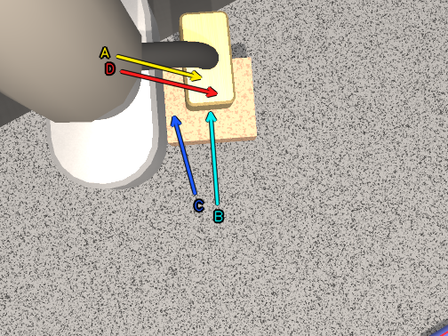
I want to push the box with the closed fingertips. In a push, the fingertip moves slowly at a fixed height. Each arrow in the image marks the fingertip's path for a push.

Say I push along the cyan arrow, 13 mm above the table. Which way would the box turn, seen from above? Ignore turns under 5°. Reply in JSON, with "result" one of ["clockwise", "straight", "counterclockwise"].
{"result": "straight"}

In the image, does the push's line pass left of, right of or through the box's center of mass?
Through it
